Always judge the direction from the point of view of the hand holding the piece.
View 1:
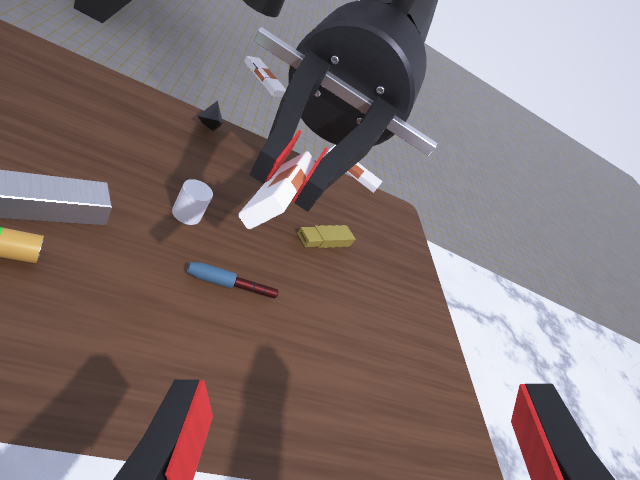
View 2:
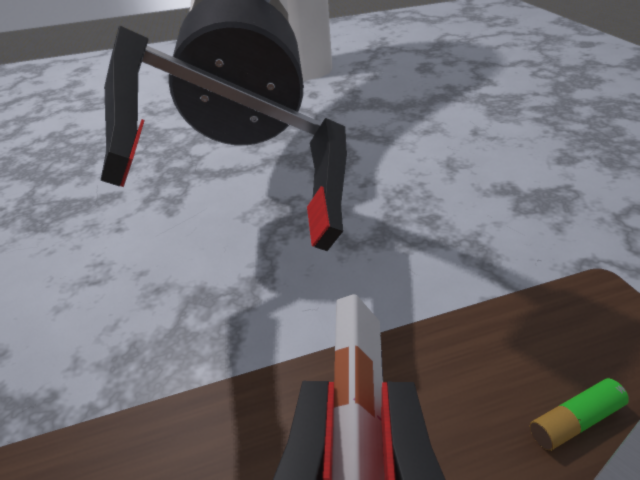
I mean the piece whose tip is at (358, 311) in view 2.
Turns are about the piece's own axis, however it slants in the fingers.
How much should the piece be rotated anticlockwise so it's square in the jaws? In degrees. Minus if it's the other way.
-28

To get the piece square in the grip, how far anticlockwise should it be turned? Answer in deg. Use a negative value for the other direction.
-28
